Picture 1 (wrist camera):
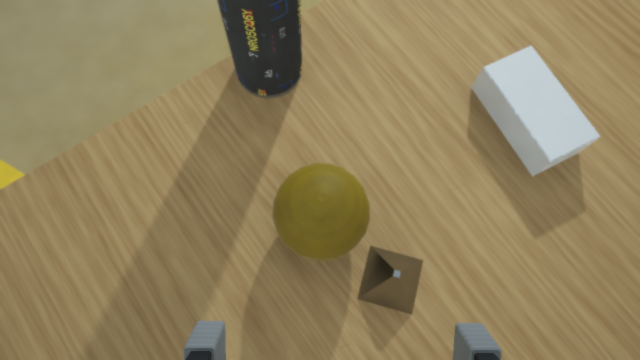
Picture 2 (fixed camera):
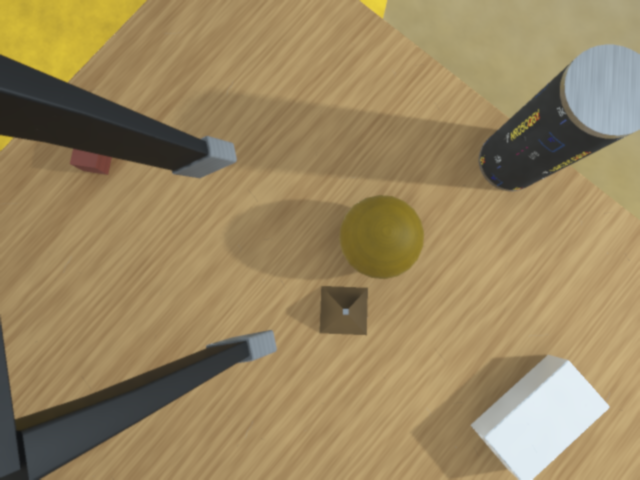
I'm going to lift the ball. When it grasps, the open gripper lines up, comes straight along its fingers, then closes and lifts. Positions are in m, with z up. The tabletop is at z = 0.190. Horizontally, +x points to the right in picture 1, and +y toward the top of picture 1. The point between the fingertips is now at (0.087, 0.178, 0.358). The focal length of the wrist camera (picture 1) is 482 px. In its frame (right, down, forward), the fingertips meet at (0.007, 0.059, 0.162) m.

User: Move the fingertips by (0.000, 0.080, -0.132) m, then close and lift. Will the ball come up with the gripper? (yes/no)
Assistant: yes

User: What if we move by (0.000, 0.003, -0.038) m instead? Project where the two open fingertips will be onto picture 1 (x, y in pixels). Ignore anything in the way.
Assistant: (241, 346) and (425, 348)

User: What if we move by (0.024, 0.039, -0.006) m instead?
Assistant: (299, 244) and (501, 246)
